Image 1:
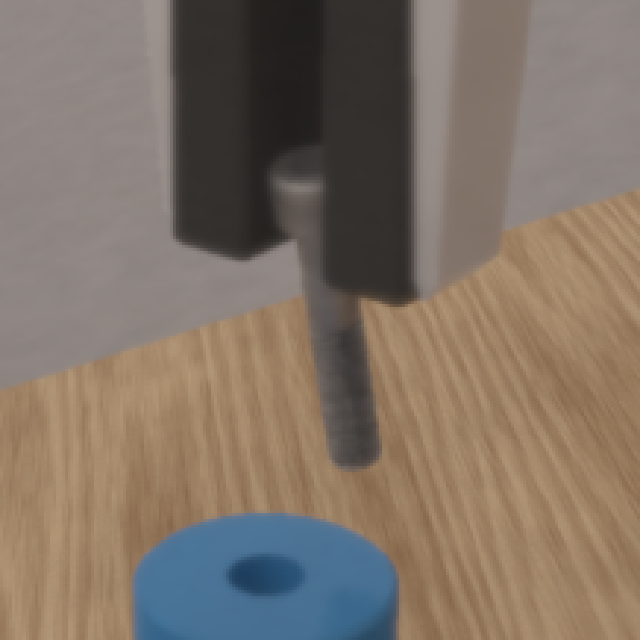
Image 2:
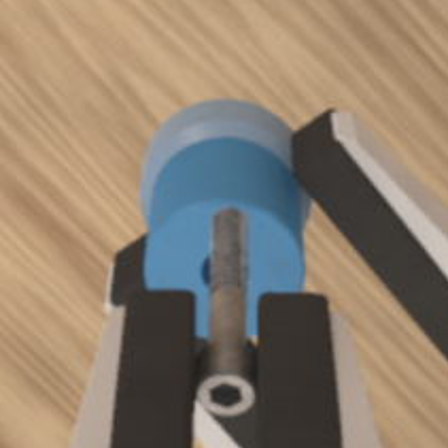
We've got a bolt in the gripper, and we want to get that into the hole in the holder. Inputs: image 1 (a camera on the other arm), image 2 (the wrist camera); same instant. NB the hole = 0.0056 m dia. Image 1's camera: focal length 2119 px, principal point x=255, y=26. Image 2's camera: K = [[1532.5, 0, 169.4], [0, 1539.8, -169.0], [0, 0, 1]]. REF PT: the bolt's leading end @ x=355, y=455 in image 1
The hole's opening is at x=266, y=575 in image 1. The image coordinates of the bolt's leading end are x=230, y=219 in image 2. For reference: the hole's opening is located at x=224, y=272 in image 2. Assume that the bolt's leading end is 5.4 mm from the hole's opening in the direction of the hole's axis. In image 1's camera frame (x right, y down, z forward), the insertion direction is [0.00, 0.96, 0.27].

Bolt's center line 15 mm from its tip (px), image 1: x=329, y=278
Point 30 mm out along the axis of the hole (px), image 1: x=266, y=166
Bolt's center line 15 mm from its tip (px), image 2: x=227, y=323
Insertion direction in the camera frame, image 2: [0.04, -0.28, 0.96]
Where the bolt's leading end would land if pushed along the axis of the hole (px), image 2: x=230, y=194
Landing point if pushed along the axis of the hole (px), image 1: x=354, y=522

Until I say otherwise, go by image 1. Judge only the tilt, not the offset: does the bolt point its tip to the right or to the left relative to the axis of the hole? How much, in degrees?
8 degrees right

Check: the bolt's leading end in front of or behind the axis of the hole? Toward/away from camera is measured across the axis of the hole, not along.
Behind

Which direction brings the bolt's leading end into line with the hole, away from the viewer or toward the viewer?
Toward

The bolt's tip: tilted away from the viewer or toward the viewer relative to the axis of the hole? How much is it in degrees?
9 degrees away

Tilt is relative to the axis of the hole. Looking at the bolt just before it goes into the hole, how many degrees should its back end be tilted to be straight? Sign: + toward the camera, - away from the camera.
-9°
